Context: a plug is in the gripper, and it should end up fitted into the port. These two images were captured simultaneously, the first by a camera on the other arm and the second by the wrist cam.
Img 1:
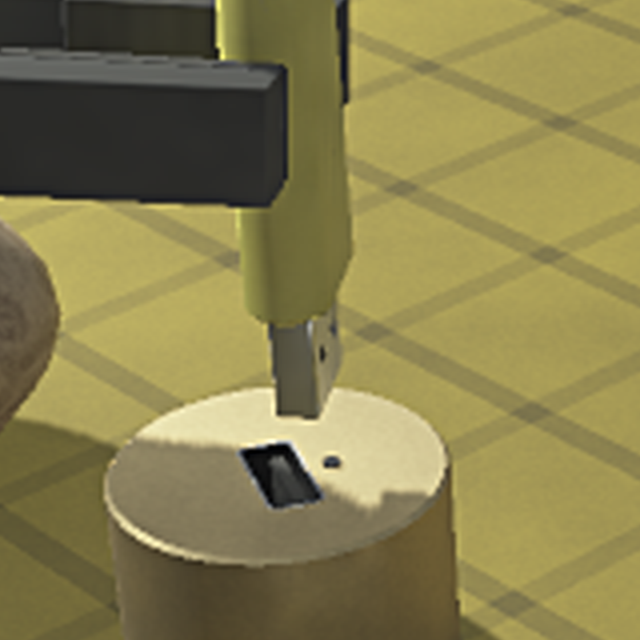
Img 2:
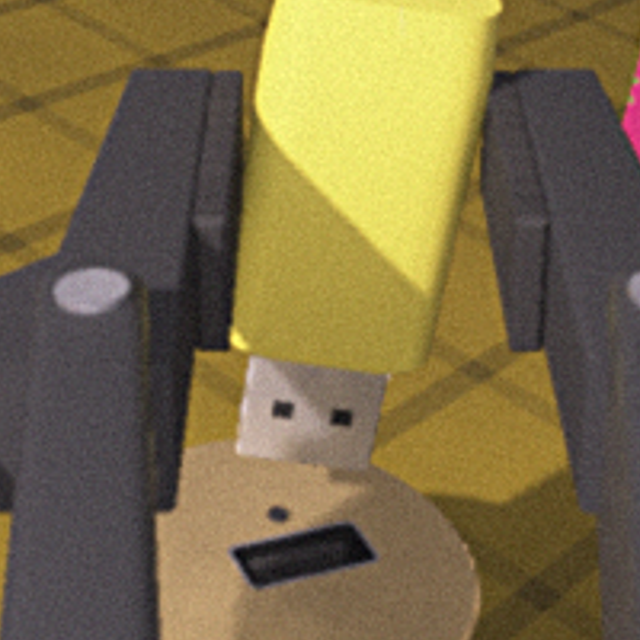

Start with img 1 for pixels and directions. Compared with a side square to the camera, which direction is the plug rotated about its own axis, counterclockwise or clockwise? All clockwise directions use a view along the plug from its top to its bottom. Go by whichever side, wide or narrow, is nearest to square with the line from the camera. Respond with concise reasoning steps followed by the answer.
Across its bottom, its midline runs from (288, 389) to (331, 391)
Square to the camera, that would run from (287, 392) to (332, 388)
So it's rolled about 14° clockwise
Answer: clockwise
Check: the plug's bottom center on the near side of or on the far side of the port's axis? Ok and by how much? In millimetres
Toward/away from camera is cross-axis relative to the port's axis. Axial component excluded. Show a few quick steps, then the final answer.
Img 1: bottom at (309, 390), port at (280, 474)
Img 2: bottom at (302, 449), port at (304, 554)
Let g be the gap along the axis, d the offset away from img 1's camera, and s the offset to the right in img 1
s ≈ 3.7 mm
In img 1 it looks 8.2 mm out along the axis: 0.86 g + 0.5 d = 8.2
In img 2 it looks -2.0 mm across the axis (right is positive): -0.93 d - 0.36 s = -2.0
Solving: g = 9.1 mm, d = 0.7 mm
Answer: 0.7 mm to the far side
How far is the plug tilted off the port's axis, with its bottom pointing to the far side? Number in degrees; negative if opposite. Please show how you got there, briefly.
Bottom at (309, 390)
30 mm back along its center line: (285, 113)
If it were straight, that would be at (285, 113)
The difference has a component of 0.3 px to the near side
At about 4.27 px/mm, that's 0.3 / 4.27 = 0.1 mm
Its top leans asin(0.1 / 30) = 0° that way
Answer: 0
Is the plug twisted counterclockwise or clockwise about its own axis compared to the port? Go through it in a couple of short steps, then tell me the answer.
Across its bottom, its midline runs from (288, 389) to (331, 391)
Matched to the port, that would run from (288, 394) to (331, 386)
So it's rolled about 28° clockwise
Answer: clockwise
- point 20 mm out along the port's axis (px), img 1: (263, 299)
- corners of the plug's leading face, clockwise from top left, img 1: (299, 361), (343, 362), (320, 420), (275, 419)
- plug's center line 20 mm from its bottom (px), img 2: (339, 264)
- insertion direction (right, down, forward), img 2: [-0.16, 0.89, 0.42]
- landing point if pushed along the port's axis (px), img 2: (287, 527)
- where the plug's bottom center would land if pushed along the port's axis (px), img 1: (316, 468)
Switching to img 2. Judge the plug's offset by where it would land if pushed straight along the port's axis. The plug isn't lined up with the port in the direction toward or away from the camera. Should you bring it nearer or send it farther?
Nearer
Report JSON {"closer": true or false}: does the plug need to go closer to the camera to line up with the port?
{"closer": true}
